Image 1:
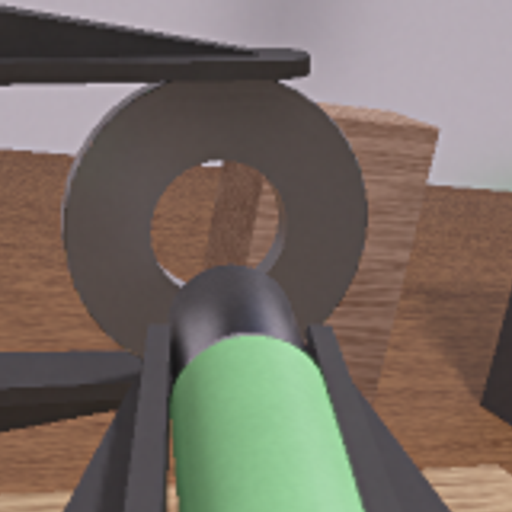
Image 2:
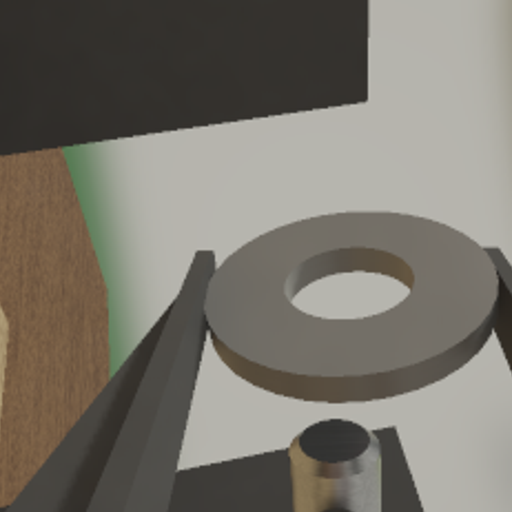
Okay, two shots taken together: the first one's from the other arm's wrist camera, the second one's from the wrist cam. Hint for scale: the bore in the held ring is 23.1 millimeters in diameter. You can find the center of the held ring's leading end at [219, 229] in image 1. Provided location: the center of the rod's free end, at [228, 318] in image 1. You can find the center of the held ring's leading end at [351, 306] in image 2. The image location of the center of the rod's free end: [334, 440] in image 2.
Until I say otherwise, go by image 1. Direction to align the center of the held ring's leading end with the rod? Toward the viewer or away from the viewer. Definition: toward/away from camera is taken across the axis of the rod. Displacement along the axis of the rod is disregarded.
away
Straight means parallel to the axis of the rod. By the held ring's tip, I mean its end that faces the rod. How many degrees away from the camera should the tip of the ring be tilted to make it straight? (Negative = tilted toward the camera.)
2°
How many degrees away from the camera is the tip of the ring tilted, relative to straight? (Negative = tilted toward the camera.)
-2°
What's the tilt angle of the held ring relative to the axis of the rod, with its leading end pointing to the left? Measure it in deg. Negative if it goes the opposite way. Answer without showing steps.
-8
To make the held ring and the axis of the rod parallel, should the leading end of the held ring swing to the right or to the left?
left
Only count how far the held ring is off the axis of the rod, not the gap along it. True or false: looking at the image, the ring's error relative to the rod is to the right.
True
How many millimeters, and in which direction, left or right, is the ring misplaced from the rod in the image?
1.8 mm, right
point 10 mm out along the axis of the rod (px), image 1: [223, 293]
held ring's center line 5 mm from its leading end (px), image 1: [213, 222]
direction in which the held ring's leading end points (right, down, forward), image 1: [0.19, 0.32, -0.93]
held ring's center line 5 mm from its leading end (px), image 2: [349, 283]
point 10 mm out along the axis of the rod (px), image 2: [332, 396]
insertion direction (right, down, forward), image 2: [0.04, 0.92, 0.38]
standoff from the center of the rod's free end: 28.4 mm
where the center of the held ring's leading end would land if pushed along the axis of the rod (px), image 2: [355, 436]
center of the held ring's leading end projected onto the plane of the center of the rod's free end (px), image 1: [235, 291]
